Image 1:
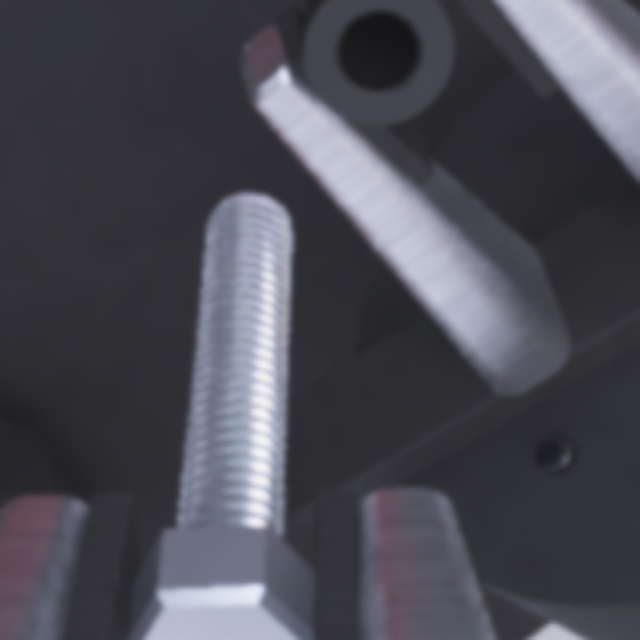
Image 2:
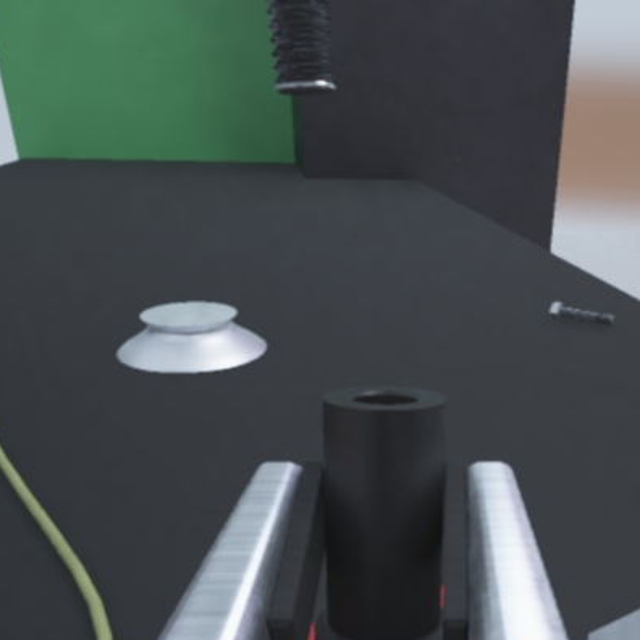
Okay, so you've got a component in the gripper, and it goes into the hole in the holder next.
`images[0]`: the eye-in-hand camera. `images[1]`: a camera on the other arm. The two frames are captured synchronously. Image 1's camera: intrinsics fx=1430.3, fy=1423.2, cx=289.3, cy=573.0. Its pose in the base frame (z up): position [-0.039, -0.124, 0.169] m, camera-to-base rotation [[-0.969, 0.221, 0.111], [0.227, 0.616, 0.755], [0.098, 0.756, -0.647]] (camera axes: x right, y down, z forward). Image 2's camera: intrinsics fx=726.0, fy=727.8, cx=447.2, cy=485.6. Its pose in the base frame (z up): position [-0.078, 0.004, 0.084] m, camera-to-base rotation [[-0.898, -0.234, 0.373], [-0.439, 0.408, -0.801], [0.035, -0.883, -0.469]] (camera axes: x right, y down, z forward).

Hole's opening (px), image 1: (378, 54)
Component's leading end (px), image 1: (250, 227)
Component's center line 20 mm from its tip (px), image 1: (237, 412)
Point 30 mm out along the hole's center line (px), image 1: (390, 222)
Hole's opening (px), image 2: (385, 397)
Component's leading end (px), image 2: (305, 92)
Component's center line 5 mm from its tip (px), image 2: (300, 32)
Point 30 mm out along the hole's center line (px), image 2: (386, 69)
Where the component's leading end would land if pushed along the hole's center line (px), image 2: (313, 385)
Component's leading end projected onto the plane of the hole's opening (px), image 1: (263, 65)

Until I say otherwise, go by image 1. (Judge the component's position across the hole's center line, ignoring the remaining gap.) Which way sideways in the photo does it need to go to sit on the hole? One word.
right

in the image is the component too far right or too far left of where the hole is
too far left

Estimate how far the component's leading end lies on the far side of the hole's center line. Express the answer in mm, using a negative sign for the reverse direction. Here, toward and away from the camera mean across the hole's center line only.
1

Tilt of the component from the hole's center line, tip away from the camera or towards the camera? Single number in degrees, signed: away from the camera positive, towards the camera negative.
-6

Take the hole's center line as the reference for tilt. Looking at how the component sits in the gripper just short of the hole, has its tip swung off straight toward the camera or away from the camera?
Its tip has swung 6° toward the camera.

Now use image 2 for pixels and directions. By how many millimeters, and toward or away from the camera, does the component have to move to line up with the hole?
6 mm toward the camera.

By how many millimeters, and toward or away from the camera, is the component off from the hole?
6 mm away from the camera.
